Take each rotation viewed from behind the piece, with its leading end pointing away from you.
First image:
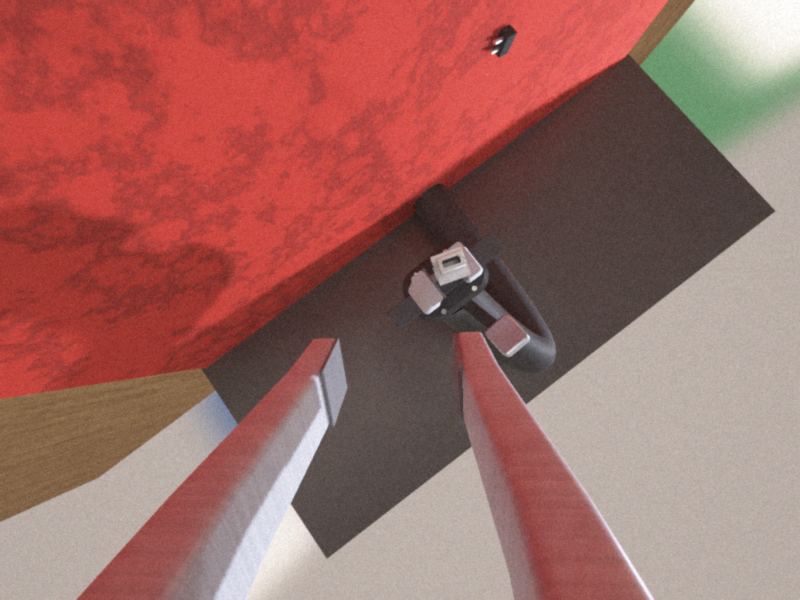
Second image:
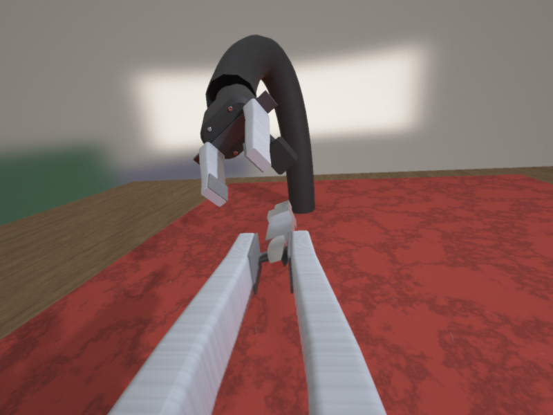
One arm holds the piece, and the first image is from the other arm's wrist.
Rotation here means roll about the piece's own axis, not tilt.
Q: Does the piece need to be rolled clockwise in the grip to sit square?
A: yes
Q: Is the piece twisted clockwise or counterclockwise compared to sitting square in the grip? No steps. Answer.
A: counterclockwise
